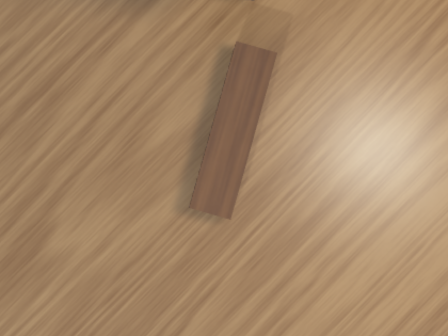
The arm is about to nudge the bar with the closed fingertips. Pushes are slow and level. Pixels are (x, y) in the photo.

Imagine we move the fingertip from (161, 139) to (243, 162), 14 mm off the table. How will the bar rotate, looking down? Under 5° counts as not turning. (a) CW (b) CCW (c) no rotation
b
